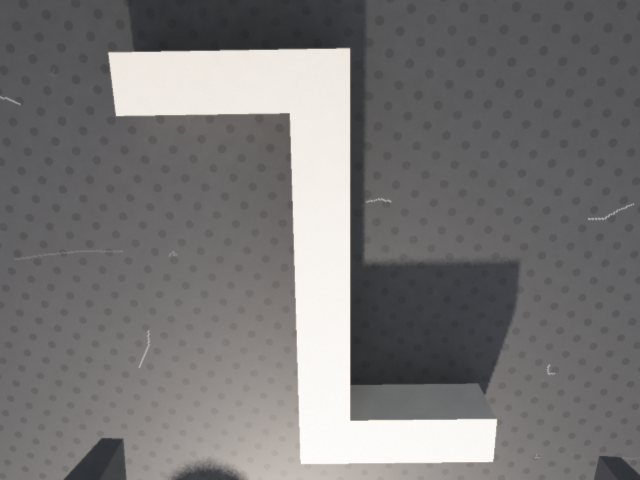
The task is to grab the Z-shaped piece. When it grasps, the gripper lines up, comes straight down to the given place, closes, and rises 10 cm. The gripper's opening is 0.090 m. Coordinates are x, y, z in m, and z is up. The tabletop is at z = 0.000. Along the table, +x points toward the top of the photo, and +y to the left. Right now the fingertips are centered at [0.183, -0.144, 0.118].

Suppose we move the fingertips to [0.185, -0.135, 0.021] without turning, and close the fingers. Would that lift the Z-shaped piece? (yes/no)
yes
